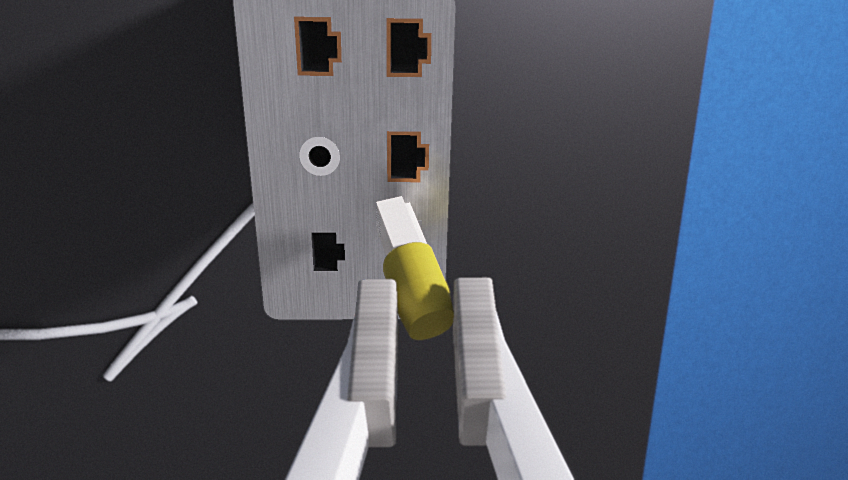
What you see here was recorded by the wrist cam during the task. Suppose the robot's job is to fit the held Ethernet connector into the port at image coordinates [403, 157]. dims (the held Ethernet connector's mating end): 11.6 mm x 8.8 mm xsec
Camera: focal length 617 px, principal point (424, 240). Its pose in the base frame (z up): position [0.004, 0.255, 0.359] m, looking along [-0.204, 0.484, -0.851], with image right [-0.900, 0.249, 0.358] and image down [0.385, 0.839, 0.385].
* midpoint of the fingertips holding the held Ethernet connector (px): (425, 304)
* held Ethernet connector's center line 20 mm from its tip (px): (413, 276)
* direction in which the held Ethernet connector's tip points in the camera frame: [-0.32, -0.78, 0.53]
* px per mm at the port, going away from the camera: 3.7
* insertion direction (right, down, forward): [-0.03, -0.41, 0.91]
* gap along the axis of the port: 11.3 mm
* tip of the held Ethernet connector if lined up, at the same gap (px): (404, 170)
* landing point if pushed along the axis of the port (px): (389, 197)

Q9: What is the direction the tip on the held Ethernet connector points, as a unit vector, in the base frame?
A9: [-0.12, -0.48, -0.87]

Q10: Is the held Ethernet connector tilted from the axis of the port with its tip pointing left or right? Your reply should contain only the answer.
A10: left

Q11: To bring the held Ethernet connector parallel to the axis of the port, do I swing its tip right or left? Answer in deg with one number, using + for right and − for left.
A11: 18

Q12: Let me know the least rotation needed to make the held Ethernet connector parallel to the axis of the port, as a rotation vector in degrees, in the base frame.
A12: [32, 10, -10]

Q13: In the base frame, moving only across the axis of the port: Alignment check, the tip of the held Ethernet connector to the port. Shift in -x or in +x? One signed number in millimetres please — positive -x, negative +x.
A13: 6.8

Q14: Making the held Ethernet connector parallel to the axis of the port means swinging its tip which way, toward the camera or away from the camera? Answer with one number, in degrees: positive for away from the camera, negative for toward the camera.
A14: 31

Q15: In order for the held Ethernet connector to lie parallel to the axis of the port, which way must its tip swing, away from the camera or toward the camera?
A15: away

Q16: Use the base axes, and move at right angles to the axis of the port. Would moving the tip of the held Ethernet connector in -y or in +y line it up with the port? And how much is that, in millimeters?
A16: -y, 9.8 mm

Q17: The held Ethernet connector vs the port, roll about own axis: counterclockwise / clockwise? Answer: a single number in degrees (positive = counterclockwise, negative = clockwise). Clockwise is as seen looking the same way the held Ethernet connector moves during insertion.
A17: 4

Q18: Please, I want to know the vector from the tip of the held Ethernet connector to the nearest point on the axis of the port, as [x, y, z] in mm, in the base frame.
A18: [-6.8, -9.8, 1.3]

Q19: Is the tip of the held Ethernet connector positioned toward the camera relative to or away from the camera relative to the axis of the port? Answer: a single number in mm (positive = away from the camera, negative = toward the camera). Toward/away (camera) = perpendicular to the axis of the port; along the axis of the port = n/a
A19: 11.4
